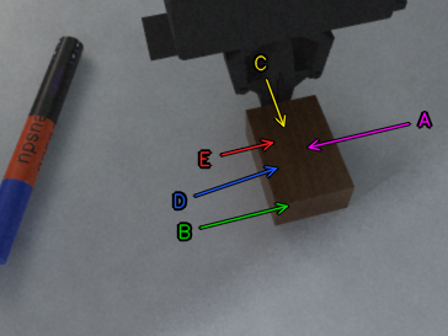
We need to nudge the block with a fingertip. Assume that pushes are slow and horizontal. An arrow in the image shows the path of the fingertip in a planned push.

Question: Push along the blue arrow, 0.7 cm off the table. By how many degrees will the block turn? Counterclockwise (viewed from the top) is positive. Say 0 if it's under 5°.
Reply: 0
